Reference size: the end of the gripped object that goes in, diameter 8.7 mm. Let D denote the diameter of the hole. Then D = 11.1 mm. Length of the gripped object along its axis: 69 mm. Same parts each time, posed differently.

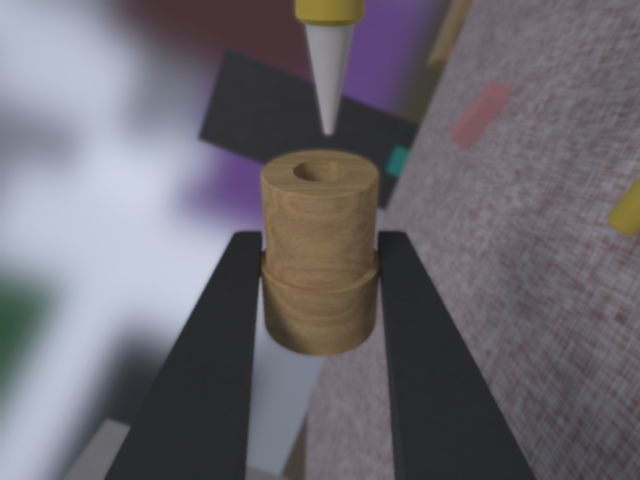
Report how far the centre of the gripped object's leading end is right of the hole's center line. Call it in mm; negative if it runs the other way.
+2
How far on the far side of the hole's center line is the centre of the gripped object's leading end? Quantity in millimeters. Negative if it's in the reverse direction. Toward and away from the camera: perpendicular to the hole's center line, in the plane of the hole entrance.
-1

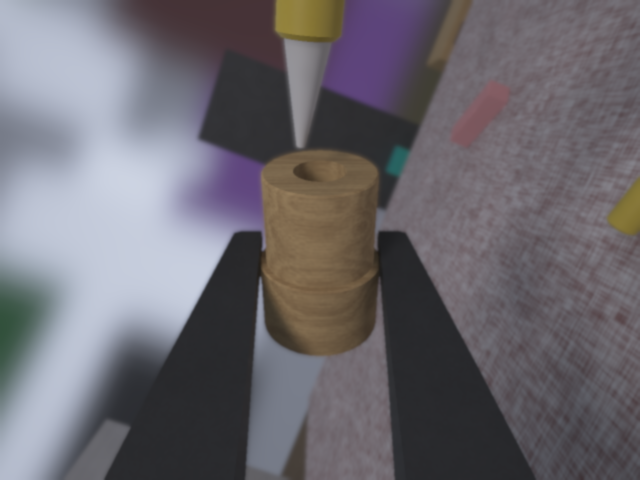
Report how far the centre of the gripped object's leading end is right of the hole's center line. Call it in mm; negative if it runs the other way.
-4
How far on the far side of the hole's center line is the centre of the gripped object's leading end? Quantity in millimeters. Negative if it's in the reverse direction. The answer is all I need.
-1

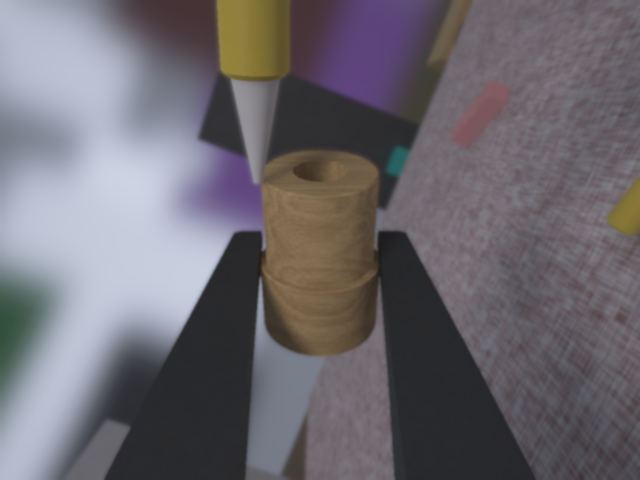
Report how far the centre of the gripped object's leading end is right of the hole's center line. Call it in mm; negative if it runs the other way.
-12
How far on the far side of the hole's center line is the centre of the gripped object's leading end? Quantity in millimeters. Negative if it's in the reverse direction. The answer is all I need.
-5

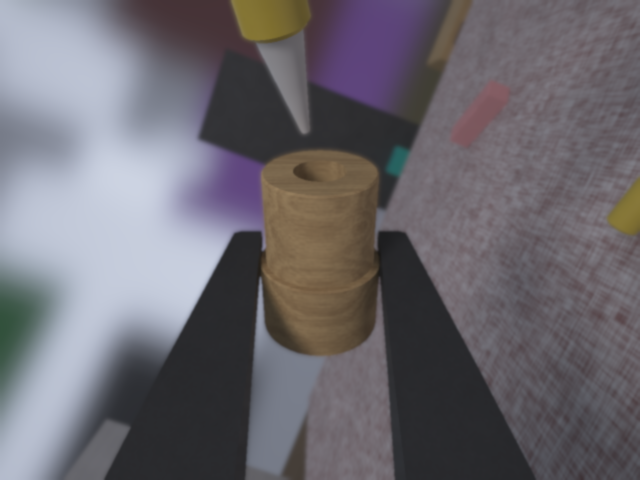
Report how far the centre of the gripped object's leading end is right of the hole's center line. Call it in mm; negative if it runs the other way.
-3
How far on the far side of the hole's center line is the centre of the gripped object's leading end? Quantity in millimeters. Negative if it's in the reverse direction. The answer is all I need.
-1

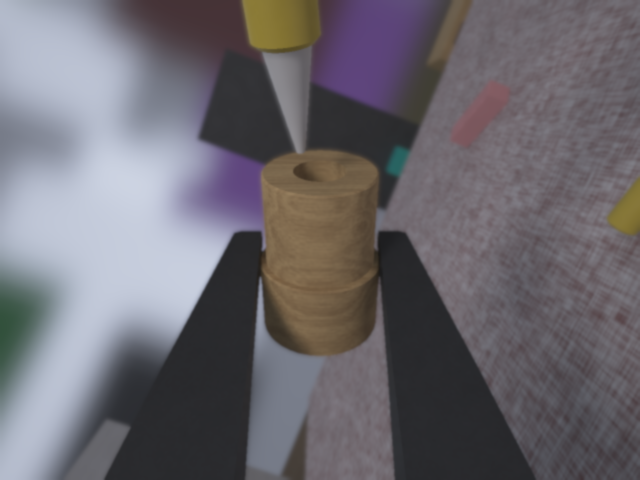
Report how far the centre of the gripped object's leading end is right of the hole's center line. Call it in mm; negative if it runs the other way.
-4
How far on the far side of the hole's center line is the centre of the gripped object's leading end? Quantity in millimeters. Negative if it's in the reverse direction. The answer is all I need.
-5

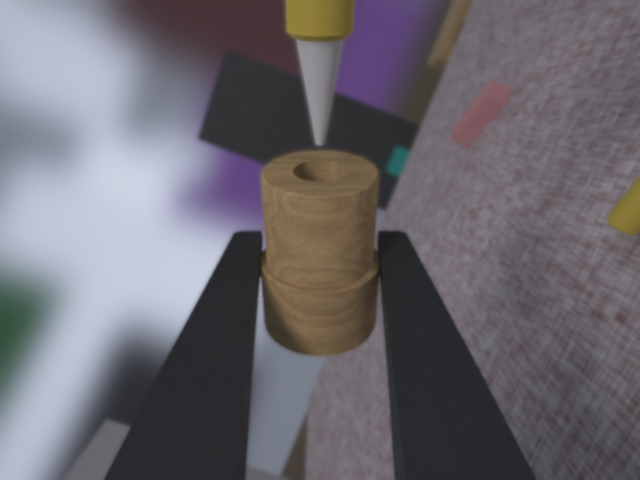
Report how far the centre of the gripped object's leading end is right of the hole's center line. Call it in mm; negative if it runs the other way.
0
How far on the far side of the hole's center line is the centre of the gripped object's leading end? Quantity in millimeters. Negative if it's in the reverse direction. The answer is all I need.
0

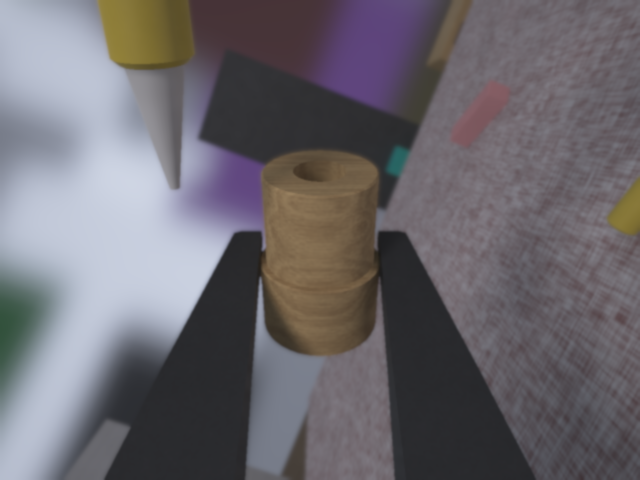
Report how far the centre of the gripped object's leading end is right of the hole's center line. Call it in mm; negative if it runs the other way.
-26
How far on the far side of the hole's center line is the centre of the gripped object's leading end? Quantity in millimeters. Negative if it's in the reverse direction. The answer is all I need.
-16

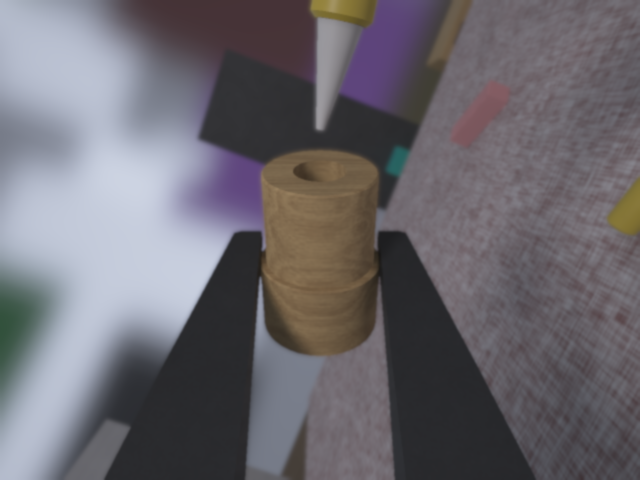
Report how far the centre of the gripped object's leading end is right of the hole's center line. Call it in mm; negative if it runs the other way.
0
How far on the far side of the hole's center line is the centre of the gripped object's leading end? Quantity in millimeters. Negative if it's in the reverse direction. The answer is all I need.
+2
